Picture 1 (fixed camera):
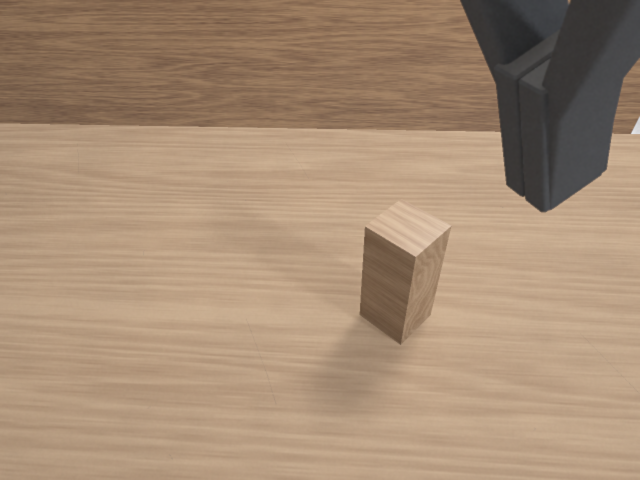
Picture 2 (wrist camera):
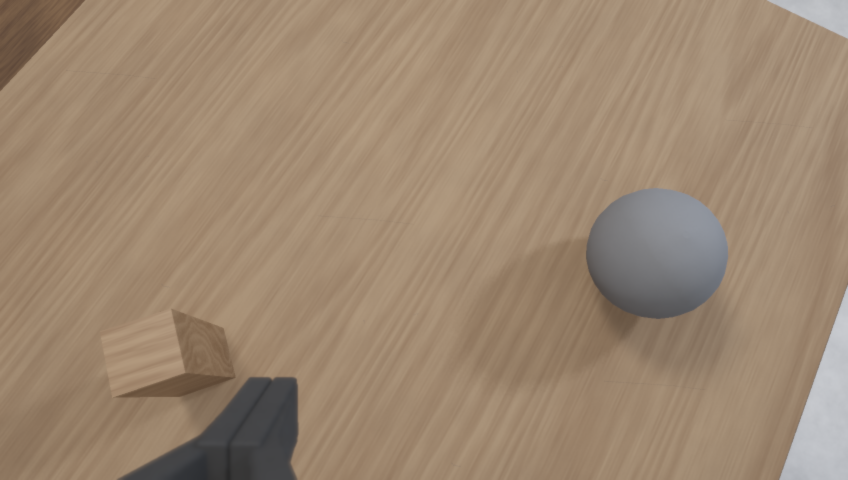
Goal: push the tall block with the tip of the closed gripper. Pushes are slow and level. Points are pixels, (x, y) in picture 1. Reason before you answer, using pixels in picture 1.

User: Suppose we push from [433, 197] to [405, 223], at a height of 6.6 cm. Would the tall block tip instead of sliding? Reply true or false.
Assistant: Center of mass: [400, 274]
The push is 6.6 cm up, and the edge of the base is 1.5 cm past the center of mass.
Tipping takes table friction over about 0.2, and most tables have more.
Answer: true
